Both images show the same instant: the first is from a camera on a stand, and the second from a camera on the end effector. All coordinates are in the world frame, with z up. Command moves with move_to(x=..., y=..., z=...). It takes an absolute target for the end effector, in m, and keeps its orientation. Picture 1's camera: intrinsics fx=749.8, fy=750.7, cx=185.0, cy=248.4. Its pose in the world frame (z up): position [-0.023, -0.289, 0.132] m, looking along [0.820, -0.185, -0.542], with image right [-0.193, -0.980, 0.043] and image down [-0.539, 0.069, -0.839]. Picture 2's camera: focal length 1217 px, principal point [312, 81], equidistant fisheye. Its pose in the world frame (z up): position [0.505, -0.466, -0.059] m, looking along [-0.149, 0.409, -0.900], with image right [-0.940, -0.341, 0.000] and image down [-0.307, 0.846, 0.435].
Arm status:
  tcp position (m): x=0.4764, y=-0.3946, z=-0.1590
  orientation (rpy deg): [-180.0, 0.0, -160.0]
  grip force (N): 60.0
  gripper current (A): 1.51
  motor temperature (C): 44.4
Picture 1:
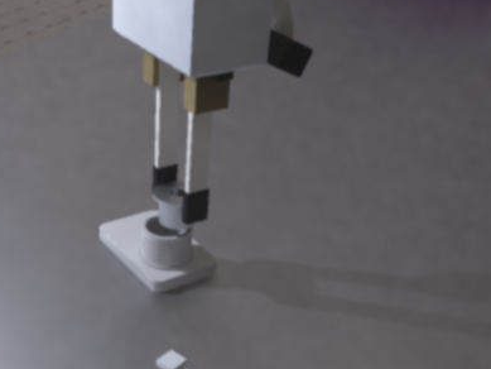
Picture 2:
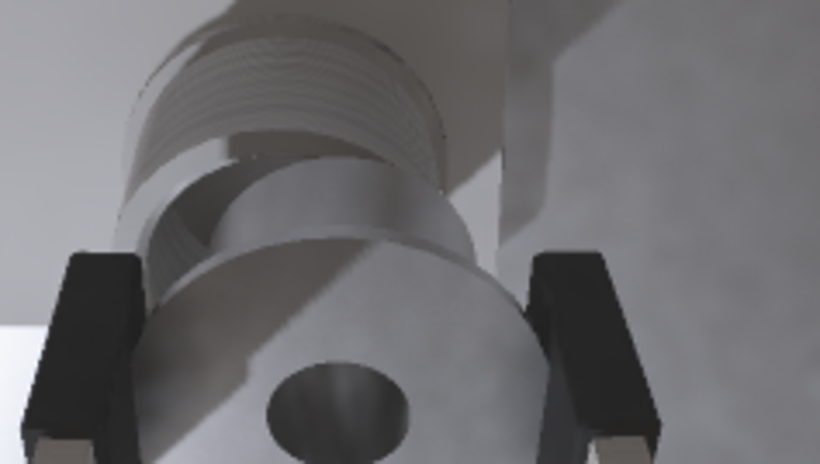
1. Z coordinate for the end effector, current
-0.1590 m
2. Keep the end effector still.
move_to(x=0.4764, y=-0.3946, z=-0.1590)
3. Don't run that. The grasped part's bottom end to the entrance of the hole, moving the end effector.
move_to(x=0.4811, y=-0.3869, z=-0.1661)
